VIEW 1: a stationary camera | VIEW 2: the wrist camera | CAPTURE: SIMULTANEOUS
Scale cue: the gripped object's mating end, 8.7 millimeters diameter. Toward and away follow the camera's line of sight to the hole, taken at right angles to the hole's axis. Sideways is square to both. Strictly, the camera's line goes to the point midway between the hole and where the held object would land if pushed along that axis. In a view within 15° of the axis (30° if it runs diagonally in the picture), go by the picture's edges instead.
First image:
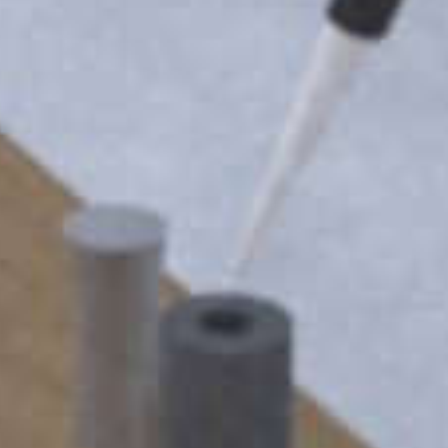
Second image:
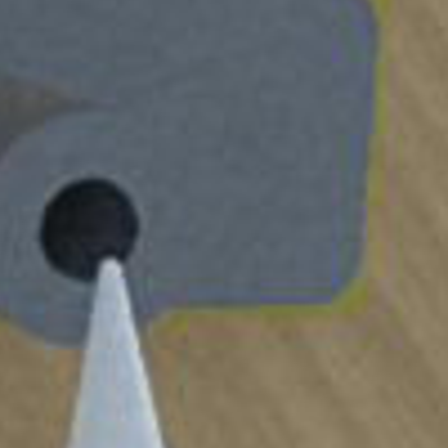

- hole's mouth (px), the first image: [226, 322]
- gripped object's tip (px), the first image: [229, 286]
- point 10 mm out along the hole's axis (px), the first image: [227, 271]
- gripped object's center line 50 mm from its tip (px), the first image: [347, 40]
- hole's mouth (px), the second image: [89, 229]
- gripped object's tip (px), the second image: [110, 268]
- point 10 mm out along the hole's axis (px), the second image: [131, 251]
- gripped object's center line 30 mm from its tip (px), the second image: [114, 402]
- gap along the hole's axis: 5.8 mm
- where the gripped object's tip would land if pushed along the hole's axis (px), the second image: [86, 255]
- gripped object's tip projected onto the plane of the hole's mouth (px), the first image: [229, 315]

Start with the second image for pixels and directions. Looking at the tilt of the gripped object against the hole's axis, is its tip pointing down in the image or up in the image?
up

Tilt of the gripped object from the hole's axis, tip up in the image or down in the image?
up

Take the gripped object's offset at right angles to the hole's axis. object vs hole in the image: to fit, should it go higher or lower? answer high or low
high

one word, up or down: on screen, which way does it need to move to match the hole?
up

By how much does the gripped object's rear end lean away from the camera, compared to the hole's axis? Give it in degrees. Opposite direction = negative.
-16.2
